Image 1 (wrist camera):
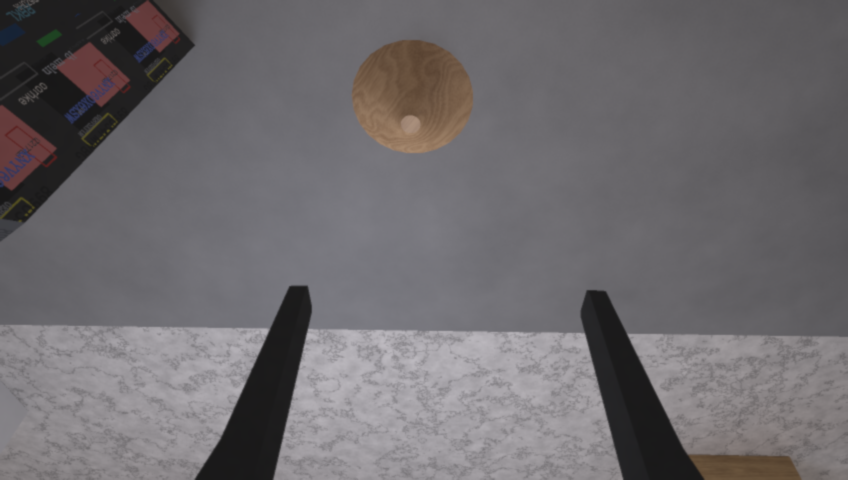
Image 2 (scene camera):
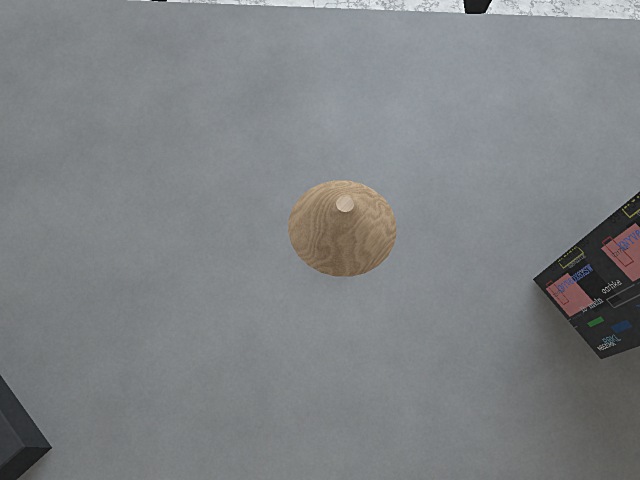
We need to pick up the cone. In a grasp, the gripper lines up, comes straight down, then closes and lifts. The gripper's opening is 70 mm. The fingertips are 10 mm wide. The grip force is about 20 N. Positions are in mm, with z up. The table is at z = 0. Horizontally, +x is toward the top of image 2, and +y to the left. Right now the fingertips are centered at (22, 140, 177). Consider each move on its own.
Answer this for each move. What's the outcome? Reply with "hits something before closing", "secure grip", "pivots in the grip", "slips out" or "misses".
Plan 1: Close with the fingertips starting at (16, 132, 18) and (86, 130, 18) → slips out
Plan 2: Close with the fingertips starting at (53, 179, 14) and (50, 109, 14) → hits something before closing
